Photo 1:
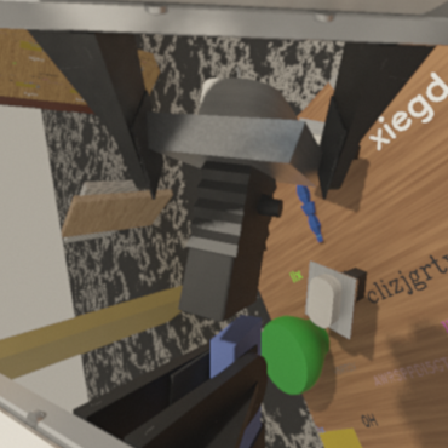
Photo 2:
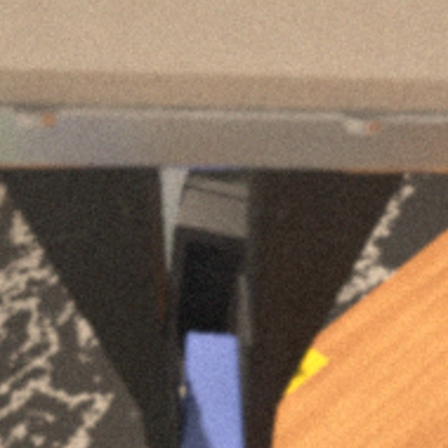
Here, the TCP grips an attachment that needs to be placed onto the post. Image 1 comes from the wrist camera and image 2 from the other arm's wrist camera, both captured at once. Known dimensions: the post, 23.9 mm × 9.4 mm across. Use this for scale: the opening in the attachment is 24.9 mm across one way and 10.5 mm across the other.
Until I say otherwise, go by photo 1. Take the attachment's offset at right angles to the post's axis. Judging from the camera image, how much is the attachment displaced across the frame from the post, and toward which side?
6.2 mm toward the left
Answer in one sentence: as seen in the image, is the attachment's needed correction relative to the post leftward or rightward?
Its needed correction is rightward.
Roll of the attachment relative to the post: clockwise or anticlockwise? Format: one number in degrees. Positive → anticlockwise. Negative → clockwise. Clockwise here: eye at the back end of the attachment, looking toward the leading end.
+4.0
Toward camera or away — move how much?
8.2 mm away from the camera.
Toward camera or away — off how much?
8.2 mm toward the camera.
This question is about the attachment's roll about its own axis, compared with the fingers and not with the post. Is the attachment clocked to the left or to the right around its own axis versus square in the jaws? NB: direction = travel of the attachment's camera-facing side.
Left
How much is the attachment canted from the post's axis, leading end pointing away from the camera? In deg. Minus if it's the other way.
-4.8
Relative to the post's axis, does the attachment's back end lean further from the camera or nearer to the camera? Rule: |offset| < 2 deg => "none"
Further
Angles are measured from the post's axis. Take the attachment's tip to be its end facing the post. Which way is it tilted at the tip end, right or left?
left
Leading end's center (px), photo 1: (221, 305)
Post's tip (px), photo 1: (238, 328)
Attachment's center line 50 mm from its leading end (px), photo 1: (245, 164)
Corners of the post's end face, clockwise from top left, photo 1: (209, 341), (241, 314), (262, 318), (234, 346)
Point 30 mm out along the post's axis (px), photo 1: (238, 247)
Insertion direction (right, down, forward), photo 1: [0.00, 1.00, -0.04]
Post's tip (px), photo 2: (207, 380)
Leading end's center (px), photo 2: (203, 302)
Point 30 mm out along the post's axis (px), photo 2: (206, 290)
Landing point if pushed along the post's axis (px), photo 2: (204, 341)
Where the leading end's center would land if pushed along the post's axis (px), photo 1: (220, 340)
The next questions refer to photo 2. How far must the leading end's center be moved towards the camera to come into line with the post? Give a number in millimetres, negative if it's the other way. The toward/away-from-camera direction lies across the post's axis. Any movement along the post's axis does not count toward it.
-10.3
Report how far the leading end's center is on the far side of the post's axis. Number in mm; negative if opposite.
-10.3
